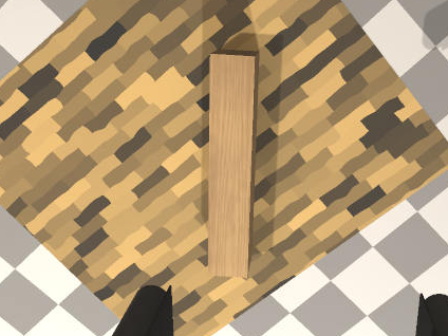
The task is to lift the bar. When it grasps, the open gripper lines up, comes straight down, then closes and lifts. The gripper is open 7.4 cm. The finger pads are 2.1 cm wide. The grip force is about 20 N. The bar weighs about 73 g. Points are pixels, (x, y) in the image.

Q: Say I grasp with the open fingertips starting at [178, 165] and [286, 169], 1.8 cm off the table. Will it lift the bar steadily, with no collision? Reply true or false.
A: true
